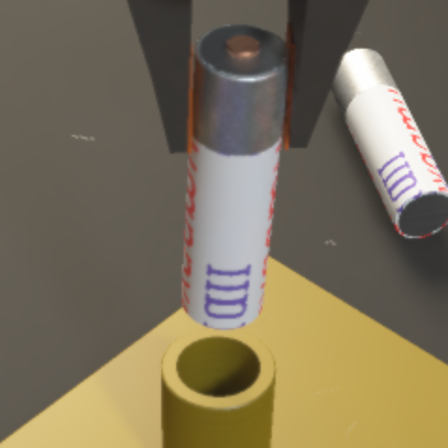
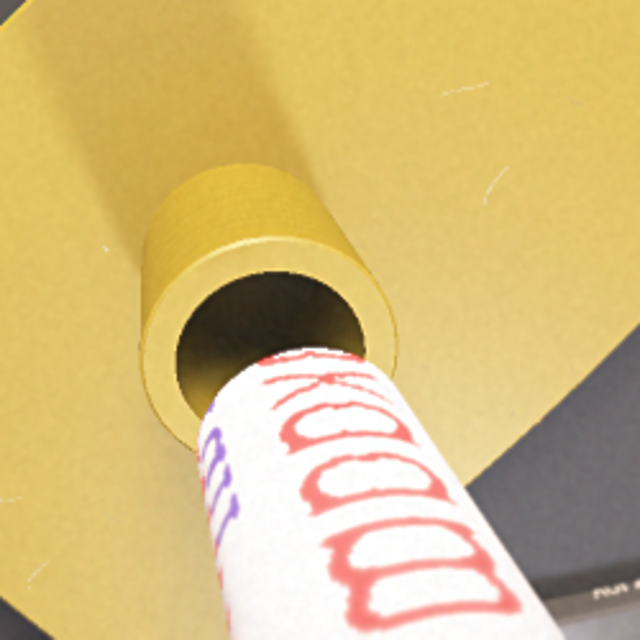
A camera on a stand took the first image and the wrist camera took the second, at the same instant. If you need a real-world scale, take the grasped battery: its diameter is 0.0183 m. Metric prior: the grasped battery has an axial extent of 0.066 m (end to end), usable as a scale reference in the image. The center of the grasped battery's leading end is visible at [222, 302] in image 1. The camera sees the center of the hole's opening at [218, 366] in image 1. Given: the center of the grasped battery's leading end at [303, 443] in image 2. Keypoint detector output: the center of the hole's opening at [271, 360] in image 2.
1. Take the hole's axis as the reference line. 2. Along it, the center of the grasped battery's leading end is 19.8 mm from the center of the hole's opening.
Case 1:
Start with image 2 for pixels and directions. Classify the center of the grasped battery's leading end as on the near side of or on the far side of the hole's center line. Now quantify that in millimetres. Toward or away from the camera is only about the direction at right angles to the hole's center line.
0 mm

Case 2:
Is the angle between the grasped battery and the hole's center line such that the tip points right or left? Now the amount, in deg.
left, 2 deg

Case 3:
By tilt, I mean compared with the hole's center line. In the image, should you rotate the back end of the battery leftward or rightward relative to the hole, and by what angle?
Leftward, 2°
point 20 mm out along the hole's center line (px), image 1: [220, 303]
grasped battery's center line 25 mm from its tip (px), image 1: [229, 214]
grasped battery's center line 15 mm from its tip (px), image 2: [340, 535]
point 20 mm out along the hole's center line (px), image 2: [298, 450]
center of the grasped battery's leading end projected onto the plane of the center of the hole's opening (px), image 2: [275, 355]
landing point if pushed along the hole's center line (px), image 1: [220, 364]
